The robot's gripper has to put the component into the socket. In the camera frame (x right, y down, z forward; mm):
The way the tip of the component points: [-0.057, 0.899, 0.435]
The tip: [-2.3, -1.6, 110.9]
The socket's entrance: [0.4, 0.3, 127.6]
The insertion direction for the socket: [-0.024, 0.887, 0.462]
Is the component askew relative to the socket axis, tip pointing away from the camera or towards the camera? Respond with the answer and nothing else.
towards
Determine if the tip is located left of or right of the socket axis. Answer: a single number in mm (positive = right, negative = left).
-3
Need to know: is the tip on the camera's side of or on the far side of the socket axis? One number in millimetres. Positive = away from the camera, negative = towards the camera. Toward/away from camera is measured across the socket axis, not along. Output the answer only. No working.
-14
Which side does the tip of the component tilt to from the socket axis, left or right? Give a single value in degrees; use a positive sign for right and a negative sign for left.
-2
